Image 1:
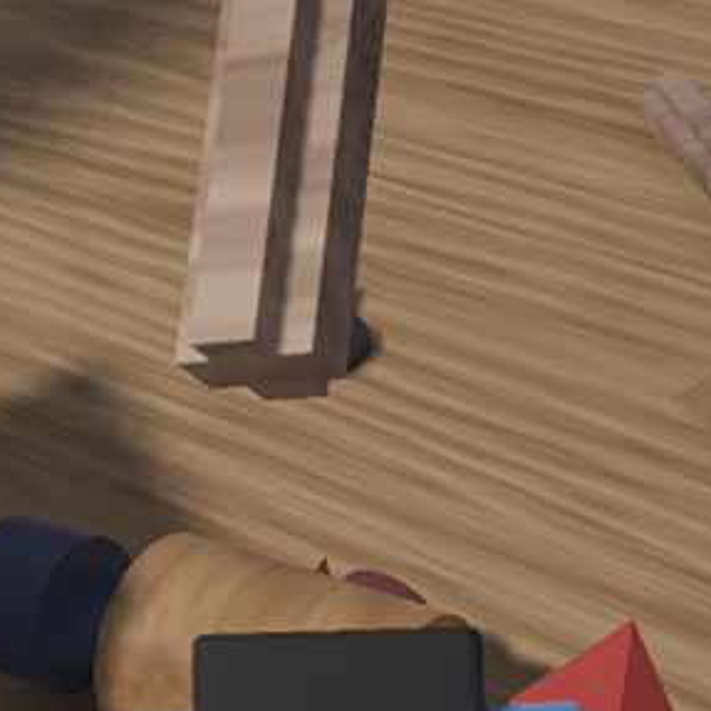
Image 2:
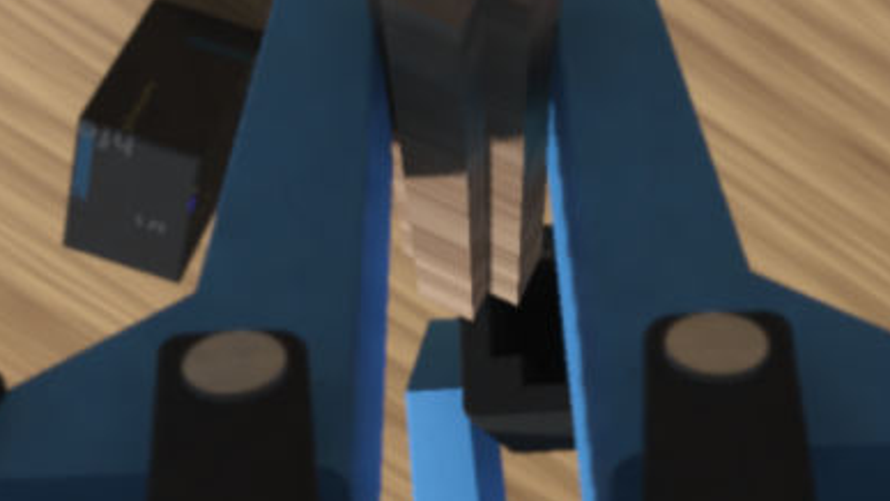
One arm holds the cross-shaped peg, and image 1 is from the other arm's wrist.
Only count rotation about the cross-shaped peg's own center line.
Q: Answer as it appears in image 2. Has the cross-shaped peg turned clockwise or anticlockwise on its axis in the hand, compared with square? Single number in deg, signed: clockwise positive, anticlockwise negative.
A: 27
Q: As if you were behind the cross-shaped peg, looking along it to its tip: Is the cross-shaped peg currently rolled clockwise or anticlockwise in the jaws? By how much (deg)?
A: Clockwise, 27 deg
